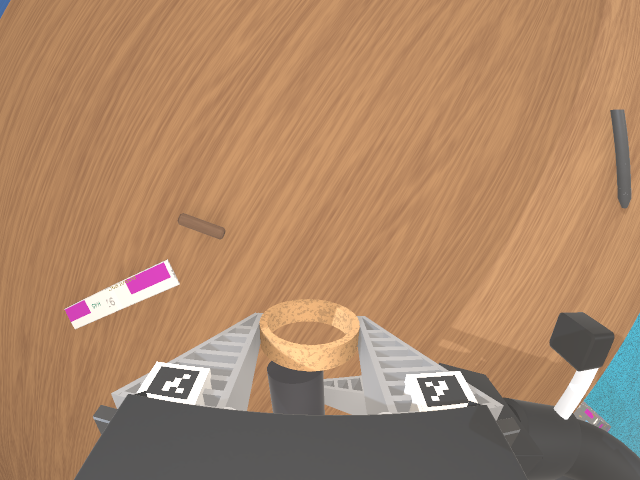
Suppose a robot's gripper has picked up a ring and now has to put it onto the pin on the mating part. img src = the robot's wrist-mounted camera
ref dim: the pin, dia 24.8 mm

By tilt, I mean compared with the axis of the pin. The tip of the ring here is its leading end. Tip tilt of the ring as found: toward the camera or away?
As found, the tip is tilted 4° away from the camera.
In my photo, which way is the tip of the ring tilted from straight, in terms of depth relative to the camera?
Away from the camera
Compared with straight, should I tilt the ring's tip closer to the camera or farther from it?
Closer to the camera.
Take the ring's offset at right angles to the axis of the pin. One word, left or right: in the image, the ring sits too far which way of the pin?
right
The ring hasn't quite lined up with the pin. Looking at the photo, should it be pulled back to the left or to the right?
It should be pulled back to the left.
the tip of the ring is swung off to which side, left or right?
left
